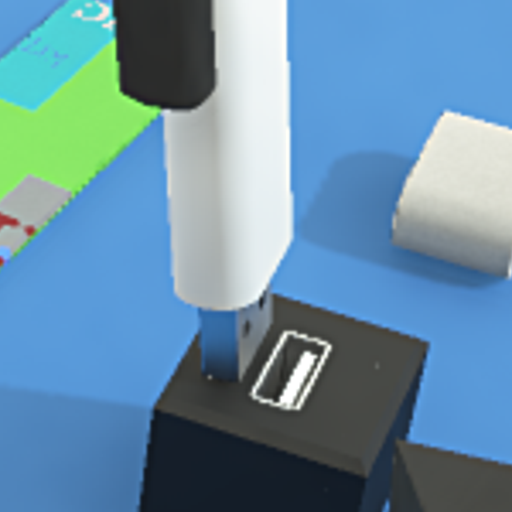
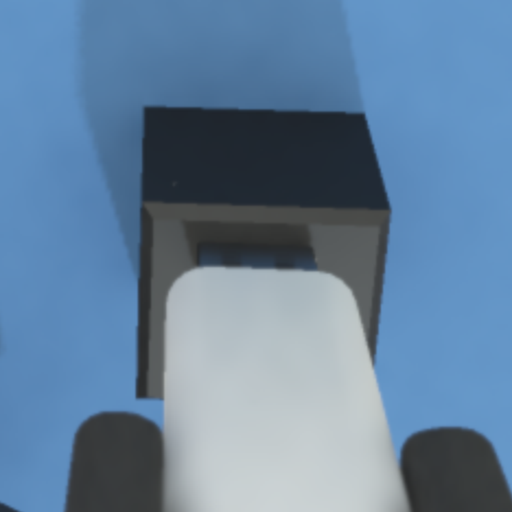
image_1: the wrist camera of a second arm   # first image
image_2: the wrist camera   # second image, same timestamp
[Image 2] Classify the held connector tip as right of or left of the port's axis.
right

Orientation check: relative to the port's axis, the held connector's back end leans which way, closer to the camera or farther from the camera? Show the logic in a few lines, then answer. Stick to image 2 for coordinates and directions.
Leading end at [254, 263]
30 mm back along its center line: [271, 409]
If it were straight, that would be at [275, 458]
The difference has a component of 46.5 px closer to the camera
At about 9.43 px/mm, that's 46.5 / 9.43 = 4.9 mm
Its back end leans asin(4.9 / 30) = 9° that way, so its leading end points farther from the camera
So: closer

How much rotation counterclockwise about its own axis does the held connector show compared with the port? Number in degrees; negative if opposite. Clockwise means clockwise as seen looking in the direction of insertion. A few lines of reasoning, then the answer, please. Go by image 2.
Across its leading end, its midline runs from [196, 260] to [312, 265]
Matched to the port, that would run from [196, 260] to [312, 265]
So it's rolled about 0°
So: 0

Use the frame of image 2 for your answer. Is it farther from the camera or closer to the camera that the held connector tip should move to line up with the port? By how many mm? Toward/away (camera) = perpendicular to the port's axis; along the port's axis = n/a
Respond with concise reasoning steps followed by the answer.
Image 2: leading end at [254, 263], port at [251, 312]
Image 1: leading end at [237, 350], port at [291, 370]
Let g be the gap along the axis, d the offset away from image 2's camera, and s the offset to the right in image 2
s ≈ 0.8 mm
In image 2 it looks -5.0 mm out along the axis: 0.58 g + 0.82 d = -5.0
In image 1 it looks 1.2 mm out along the axis: 0.77 g - 0.03 d + 0.64 s = 1.2
Solving: g = 0.6 mm, d = -6.5 mm
So: farther, 6.5 mm
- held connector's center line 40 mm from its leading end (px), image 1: [224, 49]
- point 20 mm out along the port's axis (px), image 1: [317, 232]
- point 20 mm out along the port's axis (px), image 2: [263, 438]
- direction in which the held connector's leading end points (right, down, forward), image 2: [0.05, -0.24, 0.97]
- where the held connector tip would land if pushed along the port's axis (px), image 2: [253, 259]
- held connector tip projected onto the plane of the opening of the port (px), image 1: [236, 354]
